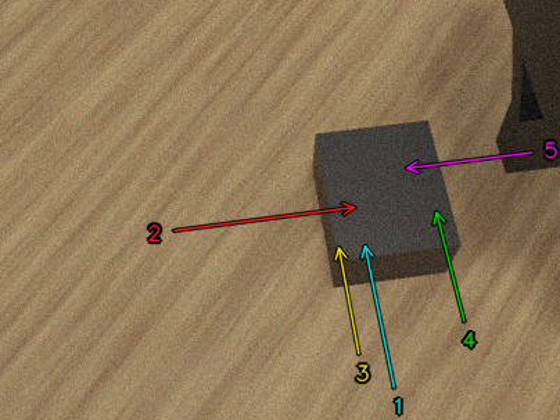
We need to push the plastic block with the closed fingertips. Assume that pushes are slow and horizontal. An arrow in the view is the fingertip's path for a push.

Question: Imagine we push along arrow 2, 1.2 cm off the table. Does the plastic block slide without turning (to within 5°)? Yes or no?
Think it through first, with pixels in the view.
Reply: The push goes from (173, 230) to (354, 207).
In the view, it goes mostly right.
The center of mass is at (381, 203).
The push's line passes through the center of mass.
Pushing right, through the center of mass, slides it with almost no turn.
Answer: Yes
